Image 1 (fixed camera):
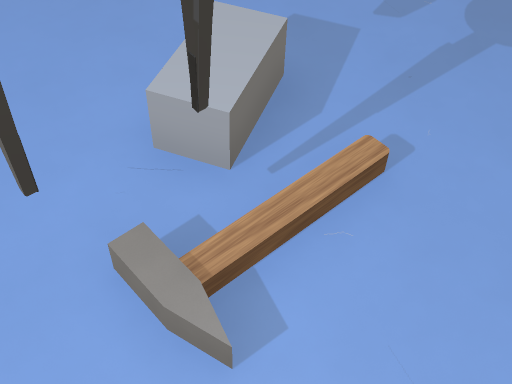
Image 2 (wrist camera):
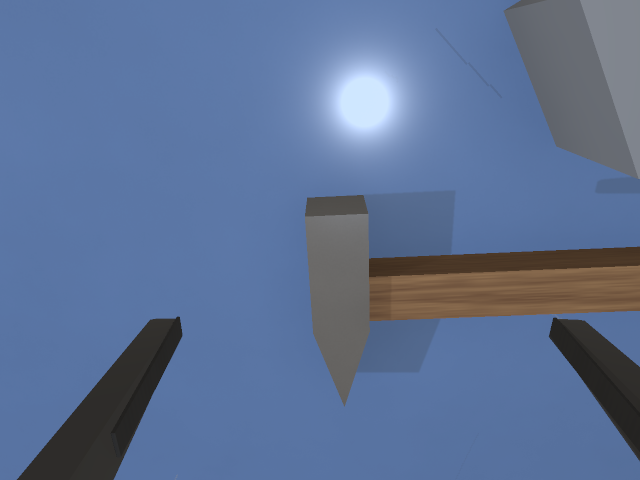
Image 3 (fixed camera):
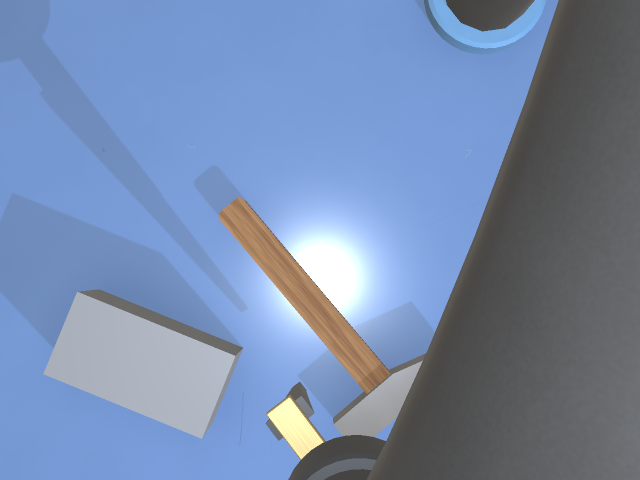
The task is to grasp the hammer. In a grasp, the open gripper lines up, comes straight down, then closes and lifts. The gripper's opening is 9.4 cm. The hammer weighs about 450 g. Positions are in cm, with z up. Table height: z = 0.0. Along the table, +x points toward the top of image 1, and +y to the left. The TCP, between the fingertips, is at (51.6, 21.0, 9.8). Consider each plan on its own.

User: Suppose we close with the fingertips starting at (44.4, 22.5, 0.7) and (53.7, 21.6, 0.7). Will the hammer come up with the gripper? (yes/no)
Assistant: no

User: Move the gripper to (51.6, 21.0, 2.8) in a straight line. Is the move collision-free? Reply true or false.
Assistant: true

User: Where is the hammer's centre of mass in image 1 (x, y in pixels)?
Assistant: (180, 278)
